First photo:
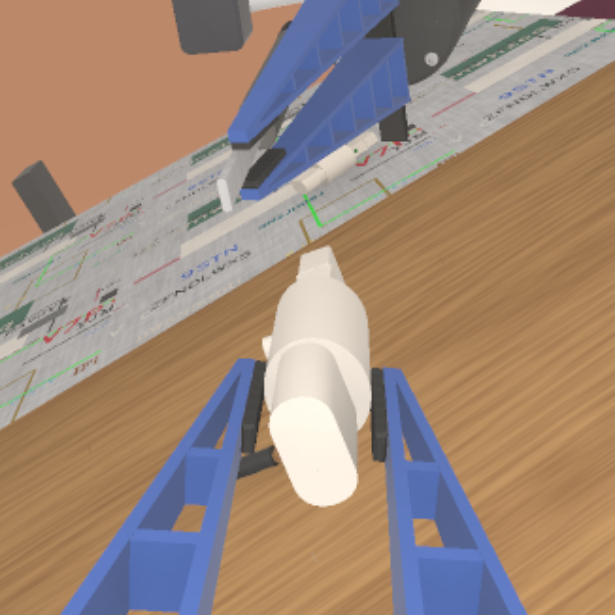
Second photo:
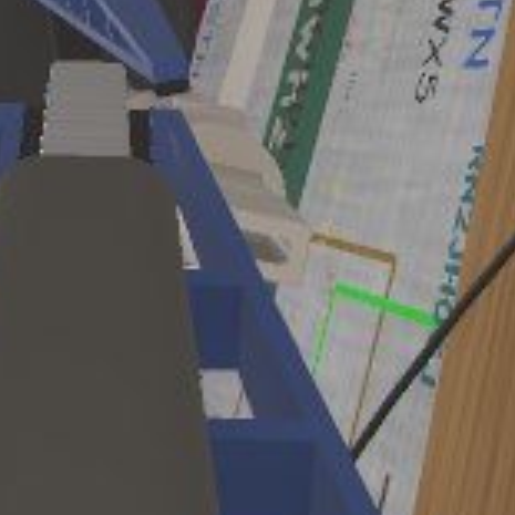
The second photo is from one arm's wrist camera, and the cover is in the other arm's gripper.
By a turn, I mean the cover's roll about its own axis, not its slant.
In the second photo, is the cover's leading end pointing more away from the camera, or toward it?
Toward
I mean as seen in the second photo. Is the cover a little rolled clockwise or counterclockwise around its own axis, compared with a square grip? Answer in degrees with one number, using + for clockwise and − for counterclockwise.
24
